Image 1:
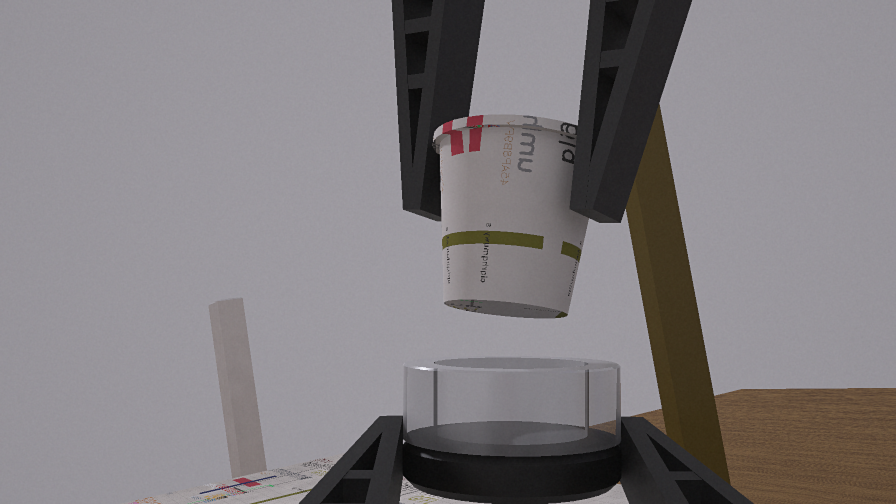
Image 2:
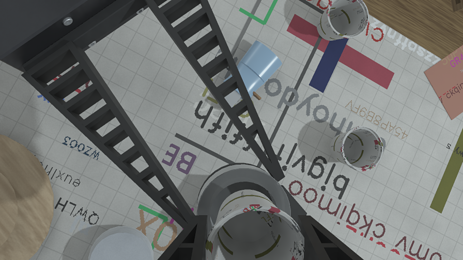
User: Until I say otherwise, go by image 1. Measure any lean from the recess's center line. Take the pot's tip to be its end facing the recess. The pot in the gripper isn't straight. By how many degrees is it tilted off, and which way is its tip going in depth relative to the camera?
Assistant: 7°, tip toward the camera
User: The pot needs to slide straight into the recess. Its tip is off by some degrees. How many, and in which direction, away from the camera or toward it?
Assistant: 7 degrees, toward the camera.
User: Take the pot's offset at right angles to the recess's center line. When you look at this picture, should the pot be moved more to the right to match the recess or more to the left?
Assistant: right
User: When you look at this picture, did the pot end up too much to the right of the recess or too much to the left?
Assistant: left
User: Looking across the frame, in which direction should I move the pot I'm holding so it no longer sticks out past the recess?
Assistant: To the right.
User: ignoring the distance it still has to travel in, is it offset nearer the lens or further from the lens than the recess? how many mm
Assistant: nearer the lens, 1.6 mm
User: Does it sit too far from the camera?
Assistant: No.
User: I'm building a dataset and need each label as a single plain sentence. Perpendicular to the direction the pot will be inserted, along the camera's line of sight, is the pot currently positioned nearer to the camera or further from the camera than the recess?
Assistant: It is positioned nearer to the camera.
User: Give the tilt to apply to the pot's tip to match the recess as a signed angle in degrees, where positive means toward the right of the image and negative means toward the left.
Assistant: +5°
